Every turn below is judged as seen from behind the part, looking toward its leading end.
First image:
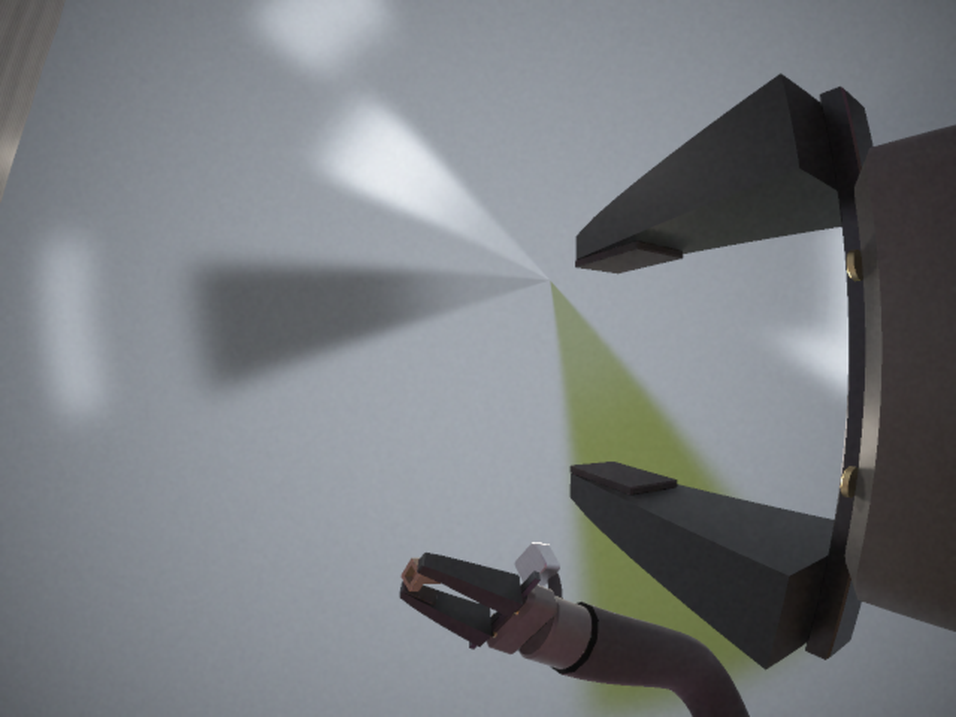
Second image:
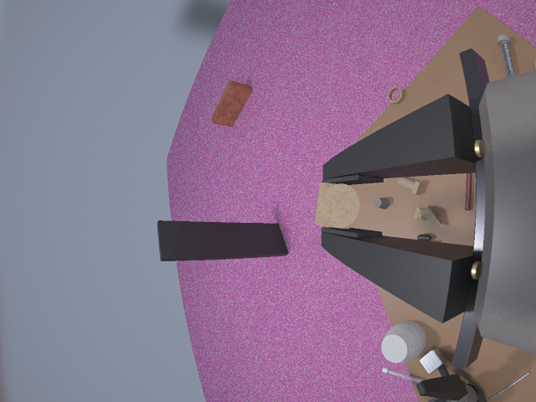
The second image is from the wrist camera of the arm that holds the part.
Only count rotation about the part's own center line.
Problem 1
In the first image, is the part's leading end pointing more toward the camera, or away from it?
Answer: toward
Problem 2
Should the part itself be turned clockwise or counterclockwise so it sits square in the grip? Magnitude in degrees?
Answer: 6 deg counterclockwise
